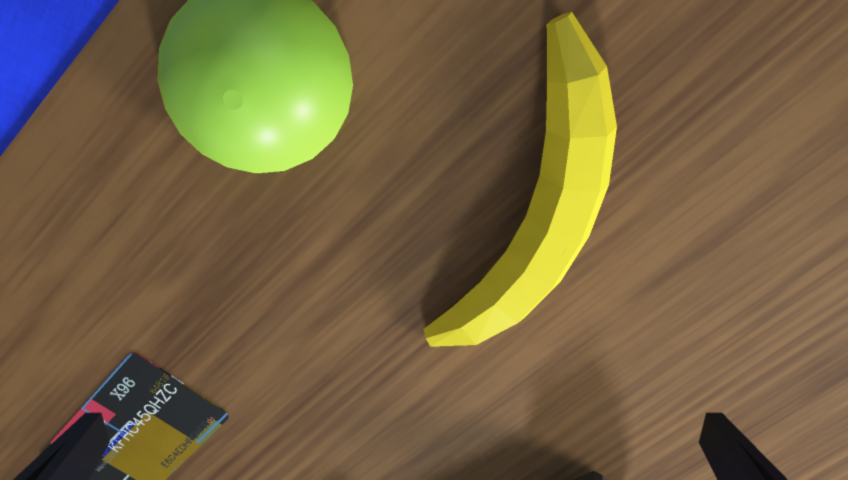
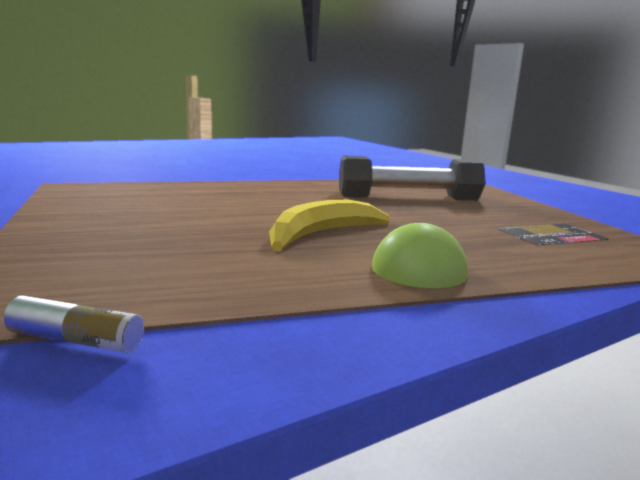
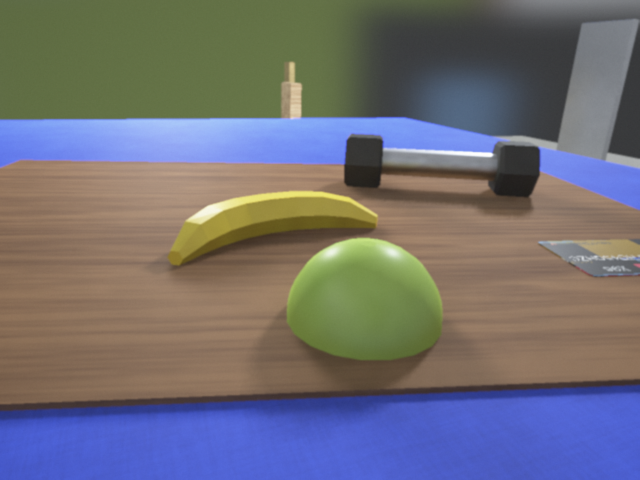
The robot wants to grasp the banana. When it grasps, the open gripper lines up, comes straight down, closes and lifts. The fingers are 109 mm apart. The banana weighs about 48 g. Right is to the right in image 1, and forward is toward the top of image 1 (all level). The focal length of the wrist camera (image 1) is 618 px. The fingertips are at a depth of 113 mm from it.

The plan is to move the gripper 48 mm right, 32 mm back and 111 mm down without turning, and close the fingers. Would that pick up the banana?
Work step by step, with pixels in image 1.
Open fingertips: [395, 284] and [692, 284]
Their height above the table: 31 mm
Way in: clear.
Between the pads: nothing. They close 8 mm short of it.
Answer: No
